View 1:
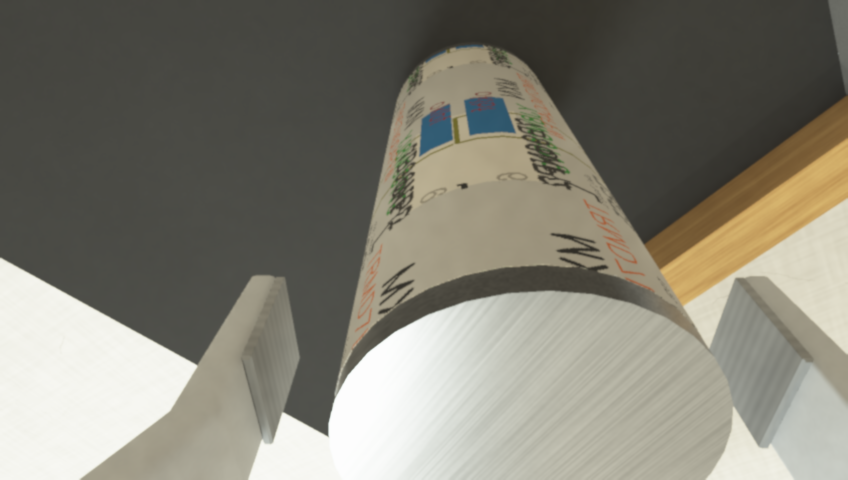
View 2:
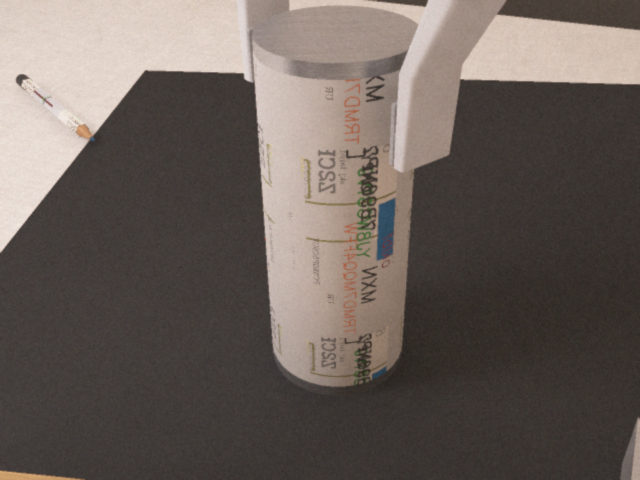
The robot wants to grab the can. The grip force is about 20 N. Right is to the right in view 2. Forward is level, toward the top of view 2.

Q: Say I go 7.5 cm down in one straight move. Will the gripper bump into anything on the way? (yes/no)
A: yes
